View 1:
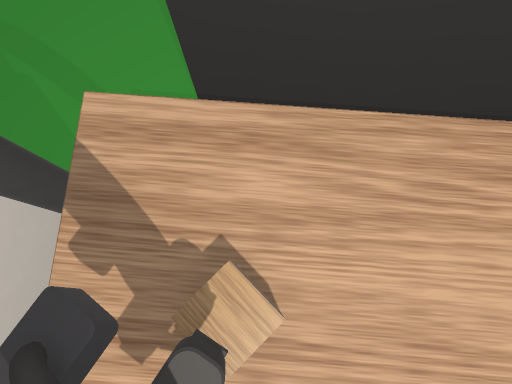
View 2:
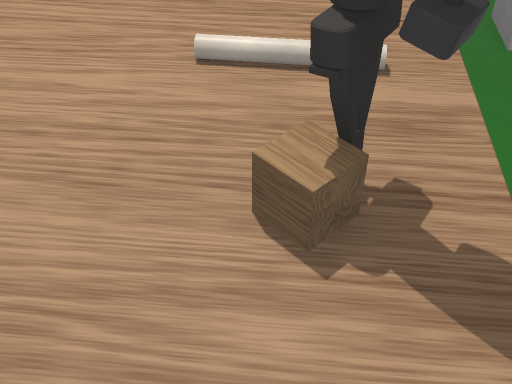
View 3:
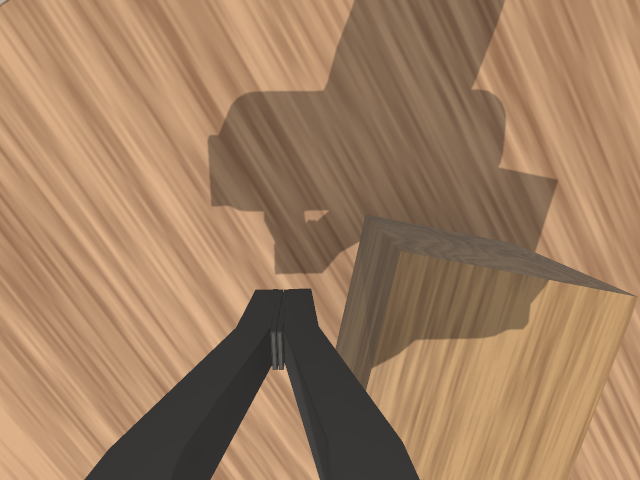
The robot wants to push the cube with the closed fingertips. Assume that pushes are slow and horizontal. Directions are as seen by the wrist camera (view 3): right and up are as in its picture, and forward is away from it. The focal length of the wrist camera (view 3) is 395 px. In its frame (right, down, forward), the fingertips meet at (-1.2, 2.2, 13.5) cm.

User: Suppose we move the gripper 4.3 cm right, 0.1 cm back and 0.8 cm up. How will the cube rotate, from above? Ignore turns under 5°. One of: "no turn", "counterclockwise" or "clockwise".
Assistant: clockwise

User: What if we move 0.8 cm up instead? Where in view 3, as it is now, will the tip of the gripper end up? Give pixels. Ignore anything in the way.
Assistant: (283, 282)
